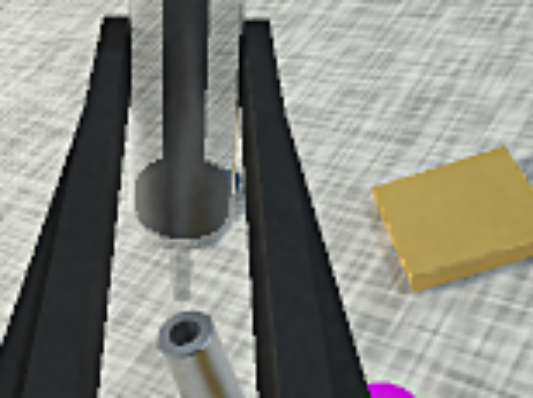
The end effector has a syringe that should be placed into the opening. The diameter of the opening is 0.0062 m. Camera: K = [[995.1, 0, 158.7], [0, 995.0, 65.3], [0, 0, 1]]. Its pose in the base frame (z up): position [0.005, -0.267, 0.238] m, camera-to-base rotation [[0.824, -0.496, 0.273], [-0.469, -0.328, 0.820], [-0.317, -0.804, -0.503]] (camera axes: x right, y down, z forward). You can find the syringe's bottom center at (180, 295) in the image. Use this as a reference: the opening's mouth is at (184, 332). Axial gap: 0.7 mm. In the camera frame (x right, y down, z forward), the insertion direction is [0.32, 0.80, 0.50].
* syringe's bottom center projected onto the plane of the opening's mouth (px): (181, 297)
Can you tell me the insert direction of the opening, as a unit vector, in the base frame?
[0.00, 0.00, -1.00]
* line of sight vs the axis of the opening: 45°
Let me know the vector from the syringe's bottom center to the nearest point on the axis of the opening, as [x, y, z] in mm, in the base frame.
[-4.1, -8.2, 0.0]
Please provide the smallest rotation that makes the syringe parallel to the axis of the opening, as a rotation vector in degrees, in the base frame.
[-8, -17, 0]
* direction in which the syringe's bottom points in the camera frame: [-0.01, 0.86, 0.51]
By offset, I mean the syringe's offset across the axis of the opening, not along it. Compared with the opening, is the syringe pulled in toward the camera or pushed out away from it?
Pushed out
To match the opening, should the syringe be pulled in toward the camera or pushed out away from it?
Pulled in
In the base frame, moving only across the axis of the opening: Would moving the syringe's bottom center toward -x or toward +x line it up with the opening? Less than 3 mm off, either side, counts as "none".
-x
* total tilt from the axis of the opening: 19°
